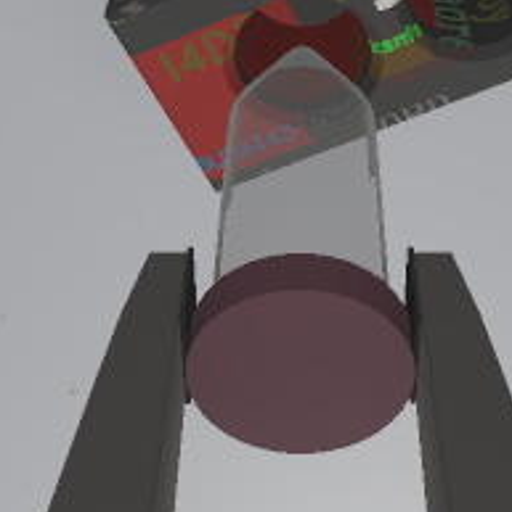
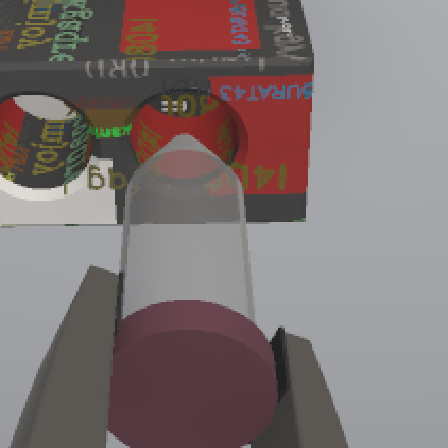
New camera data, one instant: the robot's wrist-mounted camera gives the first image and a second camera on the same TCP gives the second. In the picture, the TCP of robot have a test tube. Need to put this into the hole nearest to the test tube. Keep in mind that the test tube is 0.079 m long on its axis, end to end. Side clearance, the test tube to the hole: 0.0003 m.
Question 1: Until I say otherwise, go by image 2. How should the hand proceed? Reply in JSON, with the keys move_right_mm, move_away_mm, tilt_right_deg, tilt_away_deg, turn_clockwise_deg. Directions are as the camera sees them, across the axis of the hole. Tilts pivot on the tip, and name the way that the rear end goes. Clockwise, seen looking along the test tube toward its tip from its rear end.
{"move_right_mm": -0.1, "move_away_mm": 0.0, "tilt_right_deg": 0, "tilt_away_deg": 0, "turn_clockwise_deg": 0}

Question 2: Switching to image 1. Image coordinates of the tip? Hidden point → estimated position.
(302, 61)

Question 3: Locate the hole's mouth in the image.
(302, 60)

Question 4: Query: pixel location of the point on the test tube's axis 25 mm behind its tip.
(301, 139)

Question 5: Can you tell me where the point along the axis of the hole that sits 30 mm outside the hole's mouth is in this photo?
(302, 156)

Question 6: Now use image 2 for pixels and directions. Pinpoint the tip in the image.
(184, 145)

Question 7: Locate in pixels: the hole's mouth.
(184, 145)

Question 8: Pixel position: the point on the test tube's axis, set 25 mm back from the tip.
(184, 208)

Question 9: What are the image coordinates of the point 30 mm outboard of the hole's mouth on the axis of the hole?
(183, 221)

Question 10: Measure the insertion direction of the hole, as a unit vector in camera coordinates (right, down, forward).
[0.00, -0.56, 0.83]

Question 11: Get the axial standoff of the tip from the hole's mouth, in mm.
0 mm

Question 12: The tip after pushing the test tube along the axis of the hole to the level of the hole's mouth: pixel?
(184, 145)

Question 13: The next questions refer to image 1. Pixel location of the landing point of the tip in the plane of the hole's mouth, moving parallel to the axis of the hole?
(302, 60)
